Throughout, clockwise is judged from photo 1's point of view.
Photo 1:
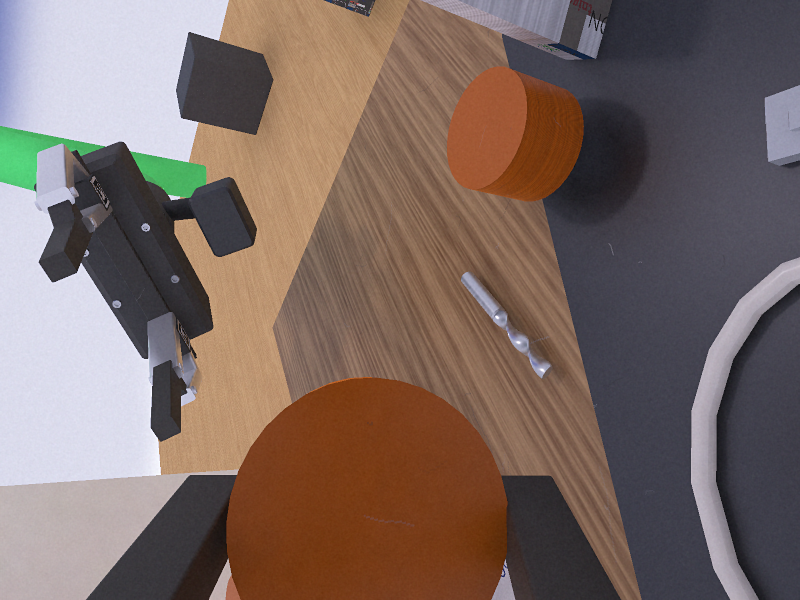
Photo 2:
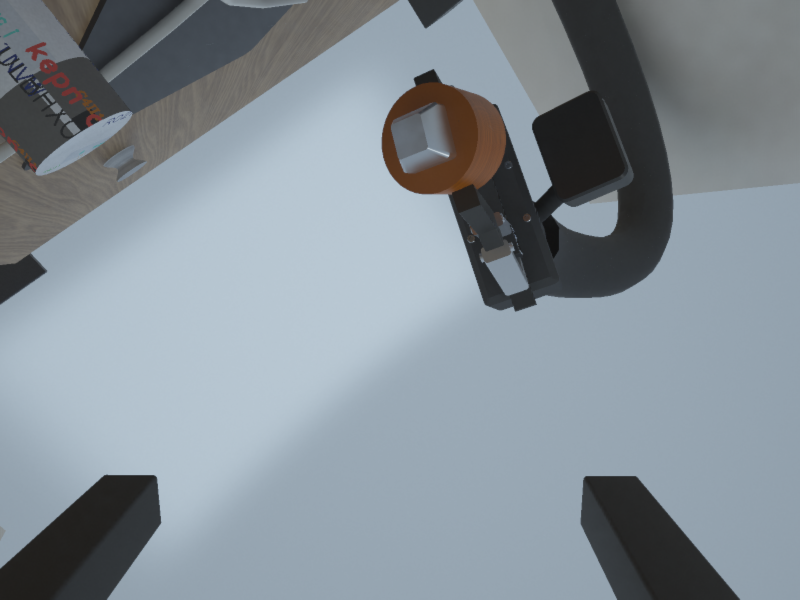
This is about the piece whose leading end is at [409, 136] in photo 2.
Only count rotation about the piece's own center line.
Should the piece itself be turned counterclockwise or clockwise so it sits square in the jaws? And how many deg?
8° clockwise

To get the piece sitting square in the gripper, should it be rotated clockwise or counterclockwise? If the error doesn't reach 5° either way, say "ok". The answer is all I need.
Clockwise
